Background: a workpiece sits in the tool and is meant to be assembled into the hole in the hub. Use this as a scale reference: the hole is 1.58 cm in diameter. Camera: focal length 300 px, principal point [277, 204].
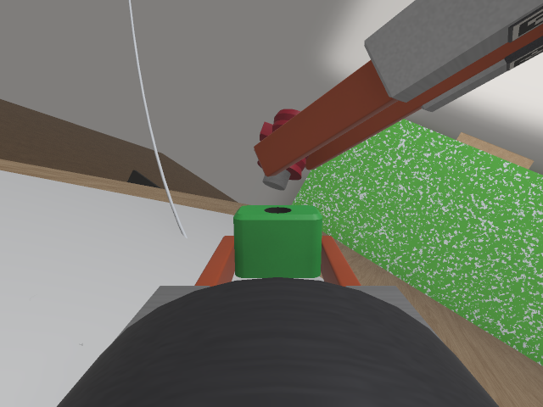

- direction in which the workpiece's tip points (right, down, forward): [-0.33, 0.93, -0.17]
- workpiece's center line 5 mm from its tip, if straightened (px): [273, 177]
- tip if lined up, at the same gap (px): [277, 186]
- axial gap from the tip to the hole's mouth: 14 mm
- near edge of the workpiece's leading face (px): [275, 183]

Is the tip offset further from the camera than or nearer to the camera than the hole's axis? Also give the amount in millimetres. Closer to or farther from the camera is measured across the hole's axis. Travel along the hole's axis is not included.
Hard to tell from this view: probably between 1 mm nearer and 10 mm further. A closer look or another angle would help.

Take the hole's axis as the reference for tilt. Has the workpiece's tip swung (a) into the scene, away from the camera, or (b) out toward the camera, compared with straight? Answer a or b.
b

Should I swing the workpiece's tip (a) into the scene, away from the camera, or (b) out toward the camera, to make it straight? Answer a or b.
a
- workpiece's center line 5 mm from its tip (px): [276, 177]
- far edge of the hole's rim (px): [277, 207]
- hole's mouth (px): [277, 210]
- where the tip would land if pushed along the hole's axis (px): [273, 209]
